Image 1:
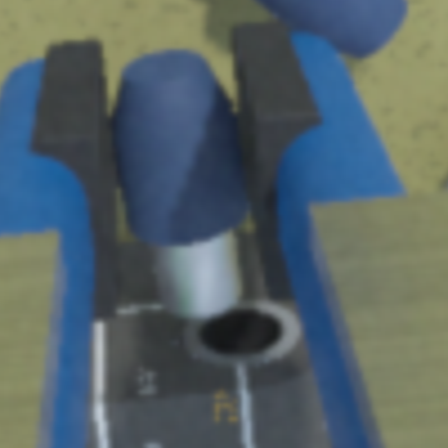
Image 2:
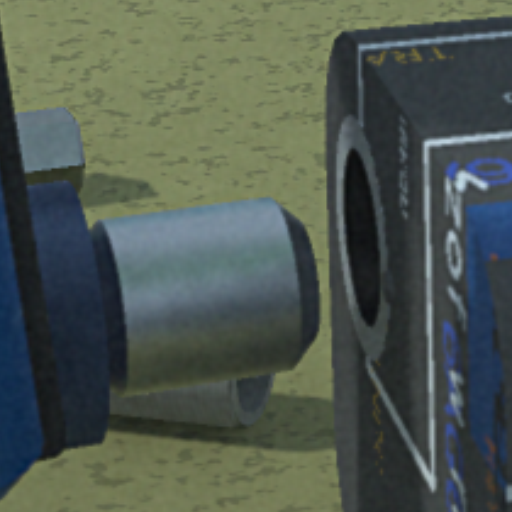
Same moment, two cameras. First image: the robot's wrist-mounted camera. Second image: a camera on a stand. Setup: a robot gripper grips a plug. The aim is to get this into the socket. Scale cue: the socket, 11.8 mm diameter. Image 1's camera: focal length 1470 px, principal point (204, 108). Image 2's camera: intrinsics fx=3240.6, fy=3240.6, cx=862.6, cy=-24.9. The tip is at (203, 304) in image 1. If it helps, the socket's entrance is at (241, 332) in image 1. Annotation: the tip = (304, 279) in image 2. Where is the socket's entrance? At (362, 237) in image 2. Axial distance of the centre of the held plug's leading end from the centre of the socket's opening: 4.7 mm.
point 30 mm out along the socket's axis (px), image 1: (224, 134)
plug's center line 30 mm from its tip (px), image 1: (169, 104)
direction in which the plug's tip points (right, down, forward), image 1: [0.14, 0.90, 0.41]
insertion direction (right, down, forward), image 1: [0.08, 0.91, 0.41]
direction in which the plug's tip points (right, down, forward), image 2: [0.92, -0.11, 0.39]
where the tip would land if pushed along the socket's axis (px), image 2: (378, 271)
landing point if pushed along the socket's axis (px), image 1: (205, 334)
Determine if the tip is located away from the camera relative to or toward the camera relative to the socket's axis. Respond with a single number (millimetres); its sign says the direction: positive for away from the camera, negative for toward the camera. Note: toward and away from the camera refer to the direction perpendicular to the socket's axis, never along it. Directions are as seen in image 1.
0.4
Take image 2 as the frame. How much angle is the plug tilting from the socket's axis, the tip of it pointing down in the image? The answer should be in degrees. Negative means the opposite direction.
-2
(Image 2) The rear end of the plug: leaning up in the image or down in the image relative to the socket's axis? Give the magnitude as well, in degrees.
down, 2 degrees
